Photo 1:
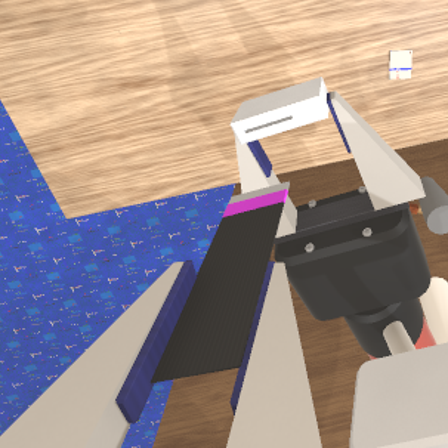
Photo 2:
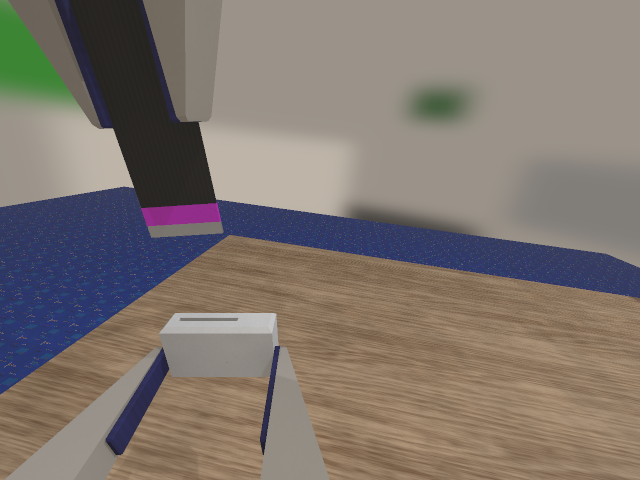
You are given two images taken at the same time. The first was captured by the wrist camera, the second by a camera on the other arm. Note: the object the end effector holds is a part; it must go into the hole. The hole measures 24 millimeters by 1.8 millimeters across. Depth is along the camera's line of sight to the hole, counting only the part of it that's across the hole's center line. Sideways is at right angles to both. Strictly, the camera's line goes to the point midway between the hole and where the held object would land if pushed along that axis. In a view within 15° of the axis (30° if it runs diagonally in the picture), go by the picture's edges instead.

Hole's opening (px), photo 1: (267, 125)
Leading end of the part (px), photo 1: (260, 190)
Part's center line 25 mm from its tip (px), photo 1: (240, 246)
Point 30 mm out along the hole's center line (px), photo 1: (253, 162)
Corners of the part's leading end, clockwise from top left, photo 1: (231, 196), (288, 181), (290, 183), (232, 198)
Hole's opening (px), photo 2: (208, 319)
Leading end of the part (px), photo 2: (187, 234)
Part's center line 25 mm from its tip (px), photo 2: (164, 154)
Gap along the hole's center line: 39.7 mm
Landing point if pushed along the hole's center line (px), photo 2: (207, 330)
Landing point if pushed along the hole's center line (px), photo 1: (277, 135)

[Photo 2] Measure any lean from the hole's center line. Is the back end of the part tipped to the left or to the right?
left

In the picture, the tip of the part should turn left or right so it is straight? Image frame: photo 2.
left

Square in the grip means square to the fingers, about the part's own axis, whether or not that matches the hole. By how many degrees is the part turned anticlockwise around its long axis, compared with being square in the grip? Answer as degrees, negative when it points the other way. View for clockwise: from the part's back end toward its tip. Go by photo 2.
18

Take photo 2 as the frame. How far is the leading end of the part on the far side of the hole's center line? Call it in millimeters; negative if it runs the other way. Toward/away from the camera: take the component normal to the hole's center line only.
-6.6

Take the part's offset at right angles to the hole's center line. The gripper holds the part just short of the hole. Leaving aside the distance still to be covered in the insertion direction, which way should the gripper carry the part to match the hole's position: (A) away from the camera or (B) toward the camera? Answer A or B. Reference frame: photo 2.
A

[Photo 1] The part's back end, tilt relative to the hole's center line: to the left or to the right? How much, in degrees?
2° left
